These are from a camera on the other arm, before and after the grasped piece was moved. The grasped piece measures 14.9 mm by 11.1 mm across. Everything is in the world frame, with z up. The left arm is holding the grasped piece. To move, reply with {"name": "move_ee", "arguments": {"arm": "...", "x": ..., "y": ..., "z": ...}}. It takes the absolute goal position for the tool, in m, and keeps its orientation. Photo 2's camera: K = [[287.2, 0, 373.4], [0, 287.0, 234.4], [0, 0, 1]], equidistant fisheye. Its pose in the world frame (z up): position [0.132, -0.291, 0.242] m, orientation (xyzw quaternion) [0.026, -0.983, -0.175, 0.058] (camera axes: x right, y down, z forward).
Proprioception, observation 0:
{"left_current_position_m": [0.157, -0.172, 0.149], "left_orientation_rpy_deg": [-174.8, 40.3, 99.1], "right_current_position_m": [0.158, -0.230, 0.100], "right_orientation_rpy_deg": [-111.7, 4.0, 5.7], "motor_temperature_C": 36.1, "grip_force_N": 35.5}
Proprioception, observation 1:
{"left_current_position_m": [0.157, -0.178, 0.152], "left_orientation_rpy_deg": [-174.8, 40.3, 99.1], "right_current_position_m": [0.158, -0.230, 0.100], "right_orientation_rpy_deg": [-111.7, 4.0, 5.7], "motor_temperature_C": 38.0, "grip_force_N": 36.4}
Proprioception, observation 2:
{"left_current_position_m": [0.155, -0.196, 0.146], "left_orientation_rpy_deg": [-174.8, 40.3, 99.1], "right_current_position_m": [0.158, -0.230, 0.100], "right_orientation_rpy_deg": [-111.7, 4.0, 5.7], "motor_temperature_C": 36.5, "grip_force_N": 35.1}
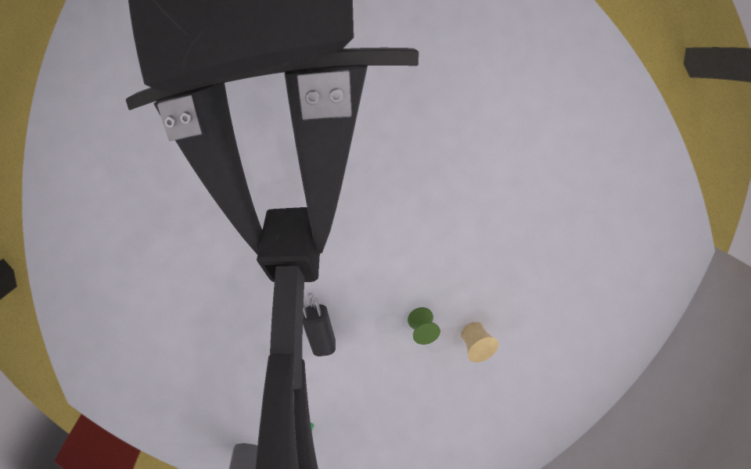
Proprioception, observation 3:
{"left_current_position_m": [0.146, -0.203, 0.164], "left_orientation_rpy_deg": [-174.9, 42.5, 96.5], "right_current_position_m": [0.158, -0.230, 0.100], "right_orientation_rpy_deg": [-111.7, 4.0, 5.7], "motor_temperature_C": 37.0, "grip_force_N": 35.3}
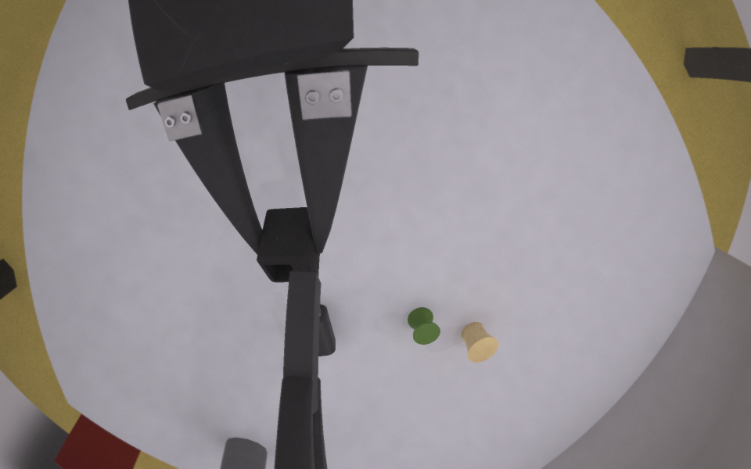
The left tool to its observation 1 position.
{"name": "move_ee", "arguments": {"arm": "left", "x": 0.157, "y": -0.178, "z": 0.152}}

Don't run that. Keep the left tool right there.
{"name": "move_ee", "arguments": {"arm": "left", "x": 0.146, "y": -0.203, "z": 0.164}}
